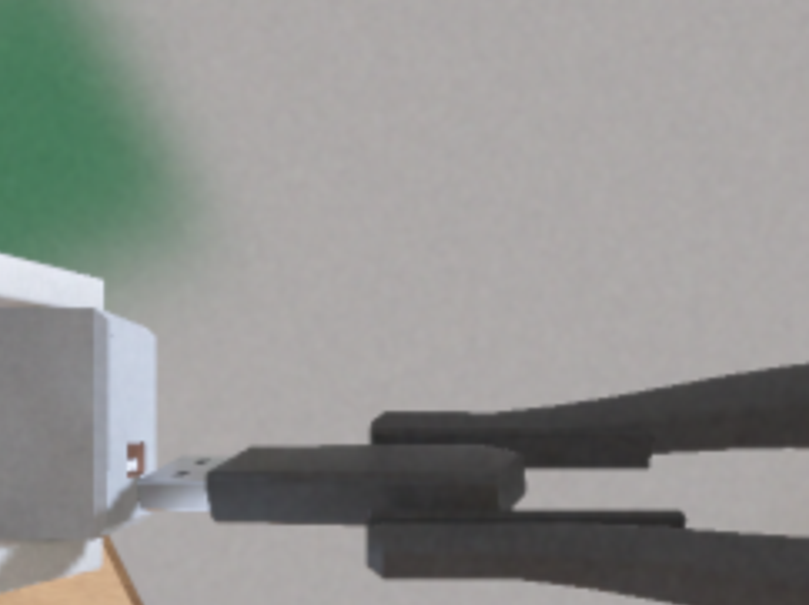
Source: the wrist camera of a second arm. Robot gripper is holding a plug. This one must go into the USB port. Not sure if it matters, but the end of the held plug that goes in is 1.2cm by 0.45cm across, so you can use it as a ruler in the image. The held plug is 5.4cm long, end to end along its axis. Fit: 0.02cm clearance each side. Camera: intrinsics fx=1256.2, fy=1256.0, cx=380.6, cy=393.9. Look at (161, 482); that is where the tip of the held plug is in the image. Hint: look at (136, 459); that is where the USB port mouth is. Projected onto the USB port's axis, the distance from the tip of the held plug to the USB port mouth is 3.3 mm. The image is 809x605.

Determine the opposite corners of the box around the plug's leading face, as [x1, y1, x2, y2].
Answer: [134, 455, 185, 511]
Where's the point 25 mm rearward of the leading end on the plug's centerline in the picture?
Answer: (313, 483)
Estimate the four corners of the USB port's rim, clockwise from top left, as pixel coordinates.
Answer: (127, 442), (144, 441), (144, 474), (127, 478)
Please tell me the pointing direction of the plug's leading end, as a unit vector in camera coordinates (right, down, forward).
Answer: [-0.91, 0.02, 0.42]
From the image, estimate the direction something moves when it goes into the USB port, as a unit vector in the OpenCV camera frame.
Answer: [-1.00, 0.00, 0.01]
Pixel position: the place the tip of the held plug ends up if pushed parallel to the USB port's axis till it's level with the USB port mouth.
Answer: (138, 482)
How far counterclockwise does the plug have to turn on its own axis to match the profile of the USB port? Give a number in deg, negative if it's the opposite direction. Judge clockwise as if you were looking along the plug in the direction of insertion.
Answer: -15.6
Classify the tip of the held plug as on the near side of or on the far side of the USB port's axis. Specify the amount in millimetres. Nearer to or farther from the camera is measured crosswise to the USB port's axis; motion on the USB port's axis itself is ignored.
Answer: Can't tell exactly from this view: somewhere between 6.0 mm to the near side and 4.0 mm to the far side. A closer look or another angle would help.
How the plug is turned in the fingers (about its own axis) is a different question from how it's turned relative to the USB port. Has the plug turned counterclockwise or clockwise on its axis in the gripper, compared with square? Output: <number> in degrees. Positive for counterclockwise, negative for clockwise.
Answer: -14.1
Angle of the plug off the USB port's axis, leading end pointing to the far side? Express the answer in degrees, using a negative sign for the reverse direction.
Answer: 24.4
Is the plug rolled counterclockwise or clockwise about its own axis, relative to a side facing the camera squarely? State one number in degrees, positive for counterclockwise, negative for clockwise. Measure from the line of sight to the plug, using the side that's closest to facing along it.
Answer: 18.4
